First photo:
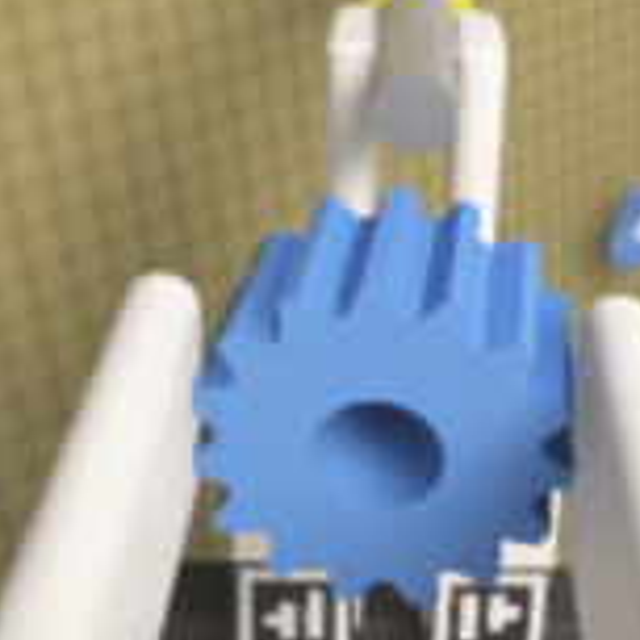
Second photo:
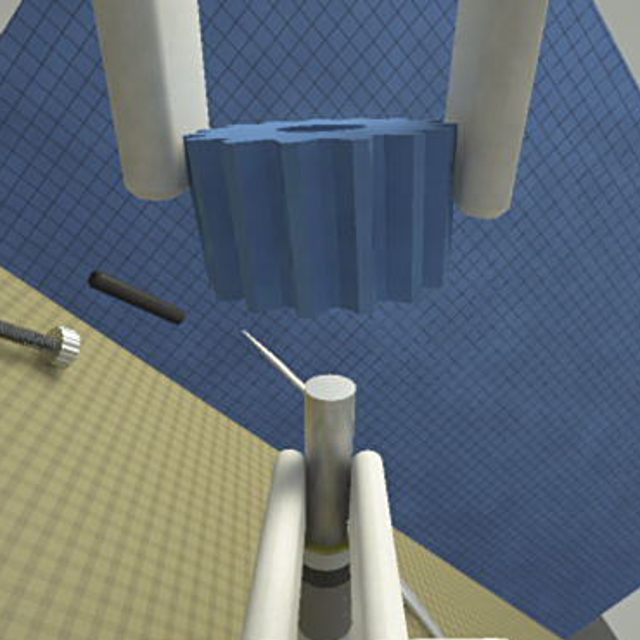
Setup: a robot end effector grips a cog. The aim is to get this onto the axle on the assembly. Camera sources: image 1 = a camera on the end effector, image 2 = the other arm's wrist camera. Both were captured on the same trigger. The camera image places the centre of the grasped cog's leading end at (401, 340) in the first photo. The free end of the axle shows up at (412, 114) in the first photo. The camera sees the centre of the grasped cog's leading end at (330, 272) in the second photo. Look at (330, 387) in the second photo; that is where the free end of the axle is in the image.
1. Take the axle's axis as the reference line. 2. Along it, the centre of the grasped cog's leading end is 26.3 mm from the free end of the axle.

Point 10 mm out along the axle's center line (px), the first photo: (411, 151)
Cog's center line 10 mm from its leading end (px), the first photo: (389, 399)
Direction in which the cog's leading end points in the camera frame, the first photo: [0.05, -0.43, 0.90]
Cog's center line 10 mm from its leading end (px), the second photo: (325, 198)
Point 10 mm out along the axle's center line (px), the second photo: (331, 338)
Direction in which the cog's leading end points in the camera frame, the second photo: [0.03, 0.84, 0.54]
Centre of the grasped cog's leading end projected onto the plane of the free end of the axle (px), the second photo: (327, 424)
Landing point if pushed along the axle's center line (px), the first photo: (406, 216)
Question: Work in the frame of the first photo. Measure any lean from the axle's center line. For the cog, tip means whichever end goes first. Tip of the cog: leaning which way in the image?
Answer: Right
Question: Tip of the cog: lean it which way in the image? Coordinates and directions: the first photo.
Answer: Left
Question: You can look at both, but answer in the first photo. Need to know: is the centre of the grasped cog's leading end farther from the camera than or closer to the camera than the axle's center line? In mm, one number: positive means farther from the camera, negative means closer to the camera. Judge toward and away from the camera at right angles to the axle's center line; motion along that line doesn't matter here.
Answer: 13.0
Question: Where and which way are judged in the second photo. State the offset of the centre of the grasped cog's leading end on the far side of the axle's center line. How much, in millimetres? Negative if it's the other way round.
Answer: -13.0
